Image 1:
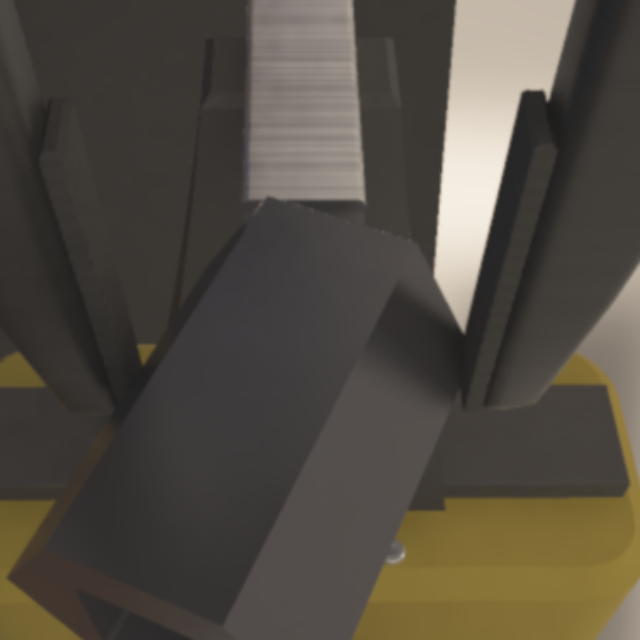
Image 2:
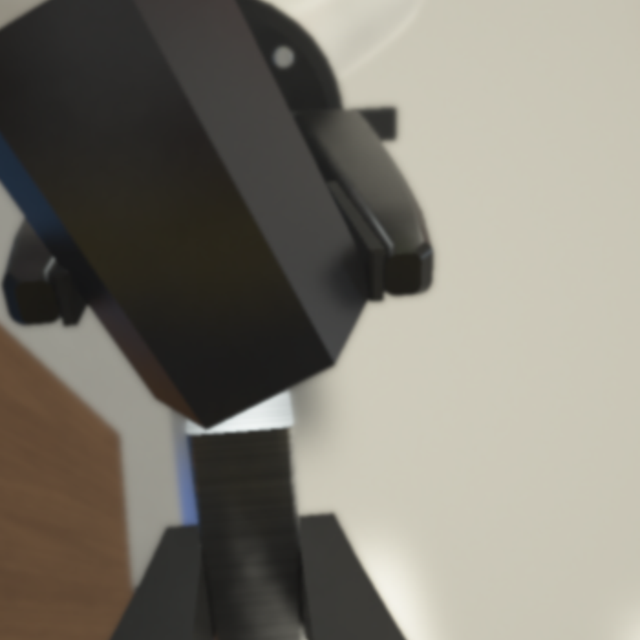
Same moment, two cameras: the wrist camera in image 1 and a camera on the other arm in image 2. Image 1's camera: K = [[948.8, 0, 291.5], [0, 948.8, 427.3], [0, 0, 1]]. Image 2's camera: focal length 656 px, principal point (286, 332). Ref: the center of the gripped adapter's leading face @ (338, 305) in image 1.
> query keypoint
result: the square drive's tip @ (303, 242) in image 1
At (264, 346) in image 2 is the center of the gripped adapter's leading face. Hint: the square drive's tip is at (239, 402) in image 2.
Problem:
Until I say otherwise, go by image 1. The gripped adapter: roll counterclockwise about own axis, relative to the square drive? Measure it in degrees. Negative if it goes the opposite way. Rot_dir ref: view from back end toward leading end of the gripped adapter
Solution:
+1
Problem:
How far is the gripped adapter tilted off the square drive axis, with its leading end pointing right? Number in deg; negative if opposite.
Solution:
+25
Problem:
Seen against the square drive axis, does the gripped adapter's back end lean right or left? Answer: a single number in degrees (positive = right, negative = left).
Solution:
-25
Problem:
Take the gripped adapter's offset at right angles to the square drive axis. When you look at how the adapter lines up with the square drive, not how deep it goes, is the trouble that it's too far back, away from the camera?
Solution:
Yes
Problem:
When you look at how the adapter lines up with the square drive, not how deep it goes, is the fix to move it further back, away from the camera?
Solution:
No
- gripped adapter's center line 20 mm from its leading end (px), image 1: (255, 458)
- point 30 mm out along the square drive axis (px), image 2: (217, 157)
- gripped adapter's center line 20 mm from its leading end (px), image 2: (175, 198)
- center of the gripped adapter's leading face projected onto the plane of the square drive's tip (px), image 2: (268, 403)
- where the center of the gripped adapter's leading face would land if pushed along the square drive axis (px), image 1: (335, 247)
